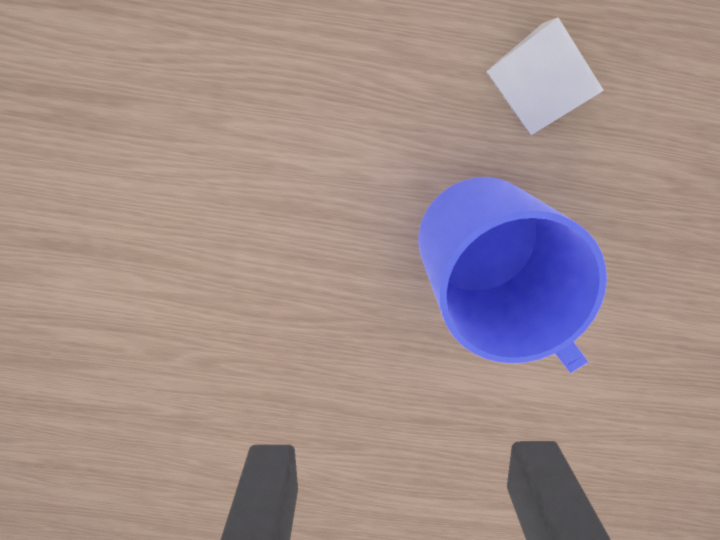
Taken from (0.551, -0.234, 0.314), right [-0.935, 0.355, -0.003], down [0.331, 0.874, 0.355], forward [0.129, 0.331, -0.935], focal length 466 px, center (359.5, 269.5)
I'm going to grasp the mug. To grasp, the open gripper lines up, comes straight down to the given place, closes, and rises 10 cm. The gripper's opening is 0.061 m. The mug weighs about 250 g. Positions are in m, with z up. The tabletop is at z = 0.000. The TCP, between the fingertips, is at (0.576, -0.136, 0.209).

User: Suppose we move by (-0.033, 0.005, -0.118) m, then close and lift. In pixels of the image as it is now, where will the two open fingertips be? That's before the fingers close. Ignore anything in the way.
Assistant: (389, 287) and (507, 285)

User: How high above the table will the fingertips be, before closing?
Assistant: 0.092 m

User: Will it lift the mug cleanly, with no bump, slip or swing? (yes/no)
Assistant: yes

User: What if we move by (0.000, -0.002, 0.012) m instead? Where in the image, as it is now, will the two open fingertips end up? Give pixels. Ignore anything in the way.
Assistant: (285, 496) and (518, 493)
